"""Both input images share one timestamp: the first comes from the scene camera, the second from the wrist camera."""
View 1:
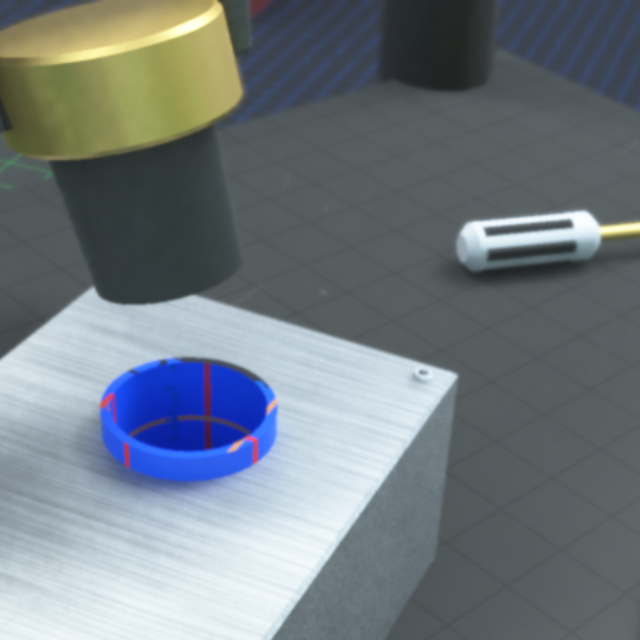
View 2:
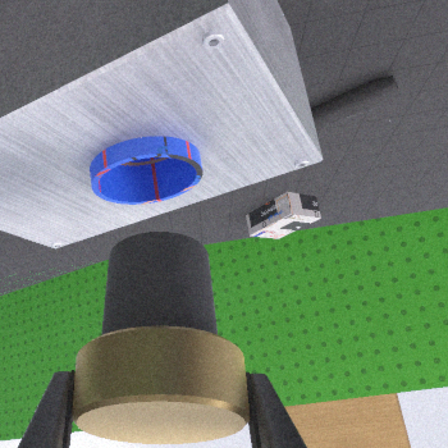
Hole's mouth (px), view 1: x=189, y=405
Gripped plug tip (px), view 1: x=170, y=272
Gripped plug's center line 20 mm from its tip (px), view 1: x=137, y=158
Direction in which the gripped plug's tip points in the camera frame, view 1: [0.14, 0.84, 0.53]
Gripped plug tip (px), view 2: x=158, y=259
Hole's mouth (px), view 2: x=147, y=181
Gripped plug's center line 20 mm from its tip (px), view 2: x=159, y=332
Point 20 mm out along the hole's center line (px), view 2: x=156, y=249
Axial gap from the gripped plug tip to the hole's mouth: 24.4 mm
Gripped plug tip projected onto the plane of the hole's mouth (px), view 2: x=146, y=173
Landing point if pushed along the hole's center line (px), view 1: x=173, y=390
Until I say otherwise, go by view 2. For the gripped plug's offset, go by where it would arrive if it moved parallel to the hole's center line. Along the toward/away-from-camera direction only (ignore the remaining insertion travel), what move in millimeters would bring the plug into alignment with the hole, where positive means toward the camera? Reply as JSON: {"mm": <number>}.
{"mm": -5.3}
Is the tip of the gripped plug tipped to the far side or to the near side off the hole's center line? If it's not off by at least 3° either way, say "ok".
Far side
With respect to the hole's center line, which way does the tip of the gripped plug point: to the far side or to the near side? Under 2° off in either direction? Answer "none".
Far side
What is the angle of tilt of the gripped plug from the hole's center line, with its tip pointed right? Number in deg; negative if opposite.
6
